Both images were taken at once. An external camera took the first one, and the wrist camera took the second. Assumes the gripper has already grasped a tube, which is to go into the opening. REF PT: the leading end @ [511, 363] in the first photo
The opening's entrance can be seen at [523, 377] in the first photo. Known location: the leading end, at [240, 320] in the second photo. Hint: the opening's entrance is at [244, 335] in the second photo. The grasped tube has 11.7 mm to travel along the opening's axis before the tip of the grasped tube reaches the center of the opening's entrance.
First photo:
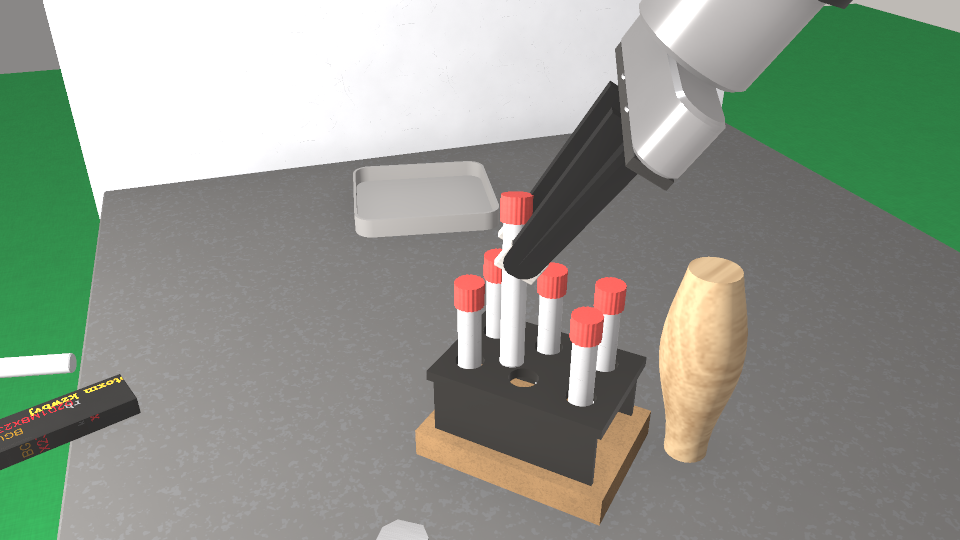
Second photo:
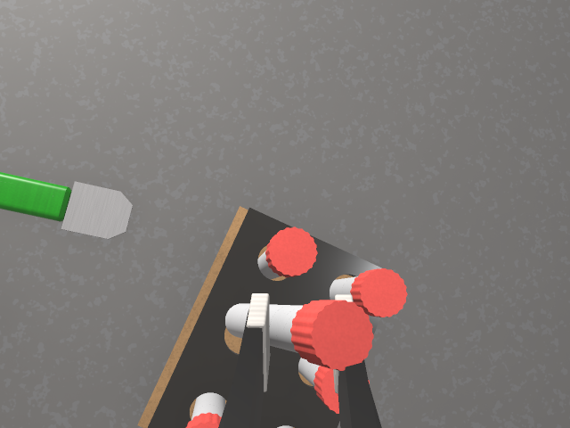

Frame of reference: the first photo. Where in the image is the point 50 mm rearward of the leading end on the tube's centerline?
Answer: [514, 279]
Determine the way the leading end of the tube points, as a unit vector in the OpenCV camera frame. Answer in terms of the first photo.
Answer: [-0.02, 0.96, 0.29]
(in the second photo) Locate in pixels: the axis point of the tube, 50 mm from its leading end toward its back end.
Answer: [280, 326]
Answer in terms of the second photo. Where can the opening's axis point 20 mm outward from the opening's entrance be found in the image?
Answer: [246, 338]
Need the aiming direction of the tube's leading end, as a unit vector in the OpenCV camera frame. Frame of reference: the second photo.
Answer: [-0.35, 0.15, 0.93]
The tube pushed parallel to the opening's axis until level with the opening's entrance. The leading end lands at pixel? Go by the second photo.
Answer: [239, 319]
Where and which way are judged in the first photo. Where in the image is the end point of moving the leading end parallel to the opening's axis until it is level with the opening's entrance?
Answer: [511, 379]
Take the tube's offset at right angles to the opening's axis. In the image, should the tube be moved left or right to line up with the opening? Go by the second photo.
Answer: Right
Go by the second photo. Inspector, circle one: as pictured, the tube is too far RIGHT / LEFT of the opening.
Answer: Left
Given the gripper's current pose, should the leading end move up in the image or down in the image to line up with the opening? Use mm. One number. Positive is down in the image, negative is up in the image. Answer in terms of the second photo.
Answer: 7.0
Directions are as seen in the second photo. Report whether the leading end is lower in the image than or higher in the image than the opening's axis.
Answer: Higher
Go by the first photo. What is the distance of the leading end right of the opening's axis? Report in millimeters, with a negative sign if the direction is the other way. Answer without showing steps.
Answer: -7.1
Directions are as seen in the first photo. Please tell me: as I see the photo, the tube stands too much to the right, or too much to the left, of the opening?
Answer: Too much to the left
